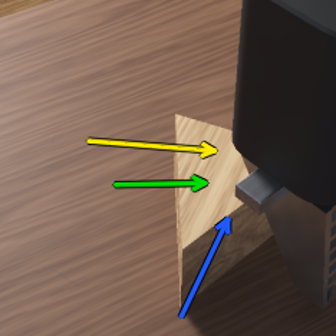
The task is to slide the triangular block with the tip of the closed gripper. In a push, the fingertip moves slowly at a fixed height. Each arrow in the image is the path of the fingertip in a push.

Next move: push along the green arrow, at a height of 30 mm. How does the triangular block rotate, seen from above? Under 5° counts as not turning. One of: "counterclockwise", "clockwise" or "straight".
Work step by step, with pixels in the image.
The push goes from (115, 184) to (205, 183).
In the image, it goes mostly right.
The center of mass is at (221, 199). Projected to the push's height, it's at (222, 183).
The push's line passes through the center of mass.
Pushing right, through the center of mass, slides it with almost no turn.
Answer: straight
